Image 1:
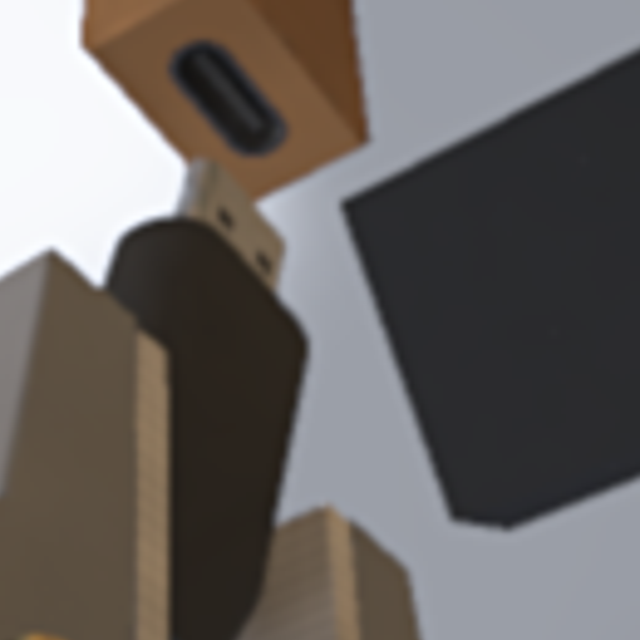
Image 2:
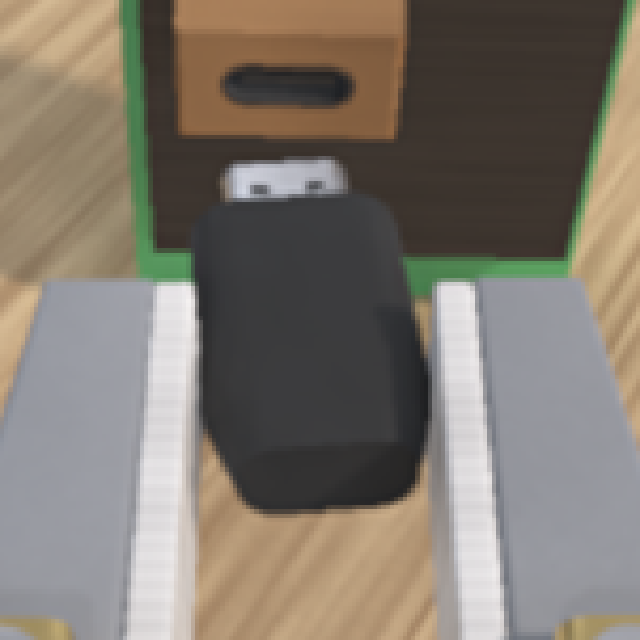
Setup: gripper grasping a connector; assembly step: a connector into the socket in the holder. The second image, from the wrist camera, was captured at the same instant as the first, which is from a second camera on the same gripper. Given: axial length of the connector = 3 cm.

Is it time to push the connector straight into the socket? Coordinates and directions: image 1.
No. Swing the connector's back end 12° to the right, pivoting on its tip. Roll it 2° clockwise, as seen from its back end. Then guide it straight in.
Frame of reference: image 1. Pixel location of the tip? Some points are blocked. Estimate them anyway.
(237, 207)
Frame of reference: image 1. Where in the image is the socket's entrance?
(229, 100)
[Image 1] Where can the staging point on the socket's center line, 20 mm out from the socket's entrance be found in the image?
(240, 338)
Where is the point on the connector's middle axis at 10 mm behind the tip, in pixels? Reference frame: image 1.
(205, 335)
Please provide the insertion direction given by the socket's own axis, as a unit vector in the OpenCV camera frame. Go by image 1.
[0.00, -0.77, 0.64]
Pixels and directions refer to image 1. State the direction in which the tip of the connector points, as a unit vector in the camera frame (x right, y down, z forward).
[0.20, -0.78, 0.60]
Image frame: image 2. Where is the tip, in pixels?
(283, 176)
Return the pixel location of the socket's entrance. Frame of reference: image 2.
(288, 86)
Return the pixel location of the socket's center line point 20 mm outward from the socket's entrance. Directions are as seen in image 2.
(286, 289)
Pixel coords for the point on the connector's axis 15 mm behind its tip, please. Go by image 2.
(303, 309)
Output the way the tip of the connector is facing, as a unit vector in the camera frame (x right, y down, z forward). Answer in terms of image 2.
[-0.09, -0.64, 0.77]
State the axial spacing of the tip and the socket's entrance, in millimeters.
9.4
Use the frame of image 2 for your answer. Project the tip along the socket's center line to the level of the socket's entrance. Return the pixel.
(284, 86)
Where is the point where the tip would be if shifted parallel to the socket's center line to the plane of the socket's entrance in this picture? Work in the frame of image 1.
(231, 102)
